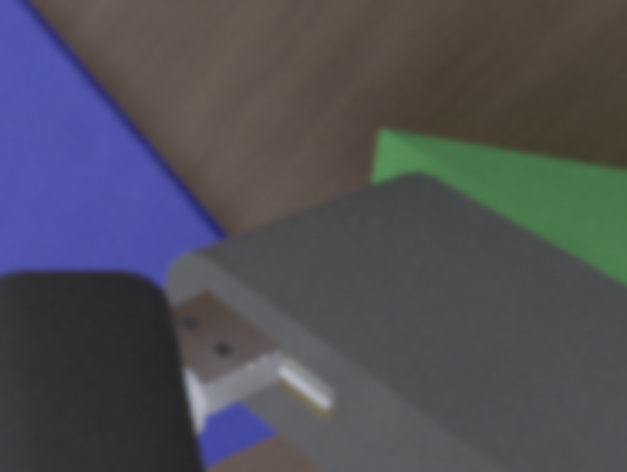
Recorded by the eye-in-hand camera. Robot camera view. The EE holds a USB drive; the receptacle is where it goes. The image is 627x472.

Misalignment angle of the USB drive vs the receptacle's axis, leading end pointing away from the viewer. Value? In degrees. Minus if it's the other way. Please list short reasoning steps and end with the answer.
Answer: If it were straight, the USB drive would be seen about 56° from end-on
It's seen about 54° from end-on
Its back end leans 56 - 54 = 2° toward the viewer, so its leading end points away from the viewer
So: 2
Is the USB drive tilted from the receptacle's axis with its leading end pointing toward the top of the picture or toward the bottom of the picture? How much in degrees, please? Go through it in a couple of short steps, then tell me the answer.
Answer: Leading end at (243, 333)
10 mm back along its center line: (172, 367)
If it were straight, that would be at (169, 364)
The difference has a component of 4.6 px toward the bottom of the picture
At about 9.68 px/mm, that's 4.6 / 9.68 = 0.5 mm
Its back end leans asin(0.5 / 10) = 3° that way, so its leading end points toward the top of the picture
So: Up, 3°
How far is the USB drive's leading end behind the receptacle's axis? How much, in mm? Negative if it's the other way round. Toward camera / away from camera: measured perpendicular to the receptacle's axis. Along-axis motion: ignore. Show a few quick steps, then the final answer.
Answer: Leading end at (243, 333), receptacle at (296, 381)
Gap along the axis ≈ 18.5 mm
Pushed straight in, it lands at (372, 282)
Its miss has a component of 109.8 px toward the viewer
Scale that way ≈ 5.29 px/mm
Offset = 109.8 / 5.29 = 20.8 mm
So: -20.8
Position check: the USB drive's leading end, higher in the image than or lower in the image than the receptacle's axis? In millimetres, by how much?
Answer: Higher, 7.3 mm
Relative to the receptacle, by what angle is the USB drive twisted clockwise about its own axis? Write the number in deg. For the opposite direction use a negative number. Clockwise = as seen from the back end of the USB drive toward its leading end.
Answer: 4
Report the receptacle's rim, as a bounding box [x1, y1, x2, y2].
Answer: [260, 339, 335, 425]
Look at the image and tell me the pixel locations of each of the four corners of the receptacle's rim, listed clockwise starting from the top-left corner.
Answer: (264, 339), (335, 391), (330, 425), (260, 371)
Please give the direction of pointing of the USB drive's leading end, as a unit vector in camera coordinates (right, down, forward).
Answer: [0.83, -0.33, 0.44]
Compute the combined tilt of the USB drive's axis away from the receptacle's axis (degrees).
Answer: 3°
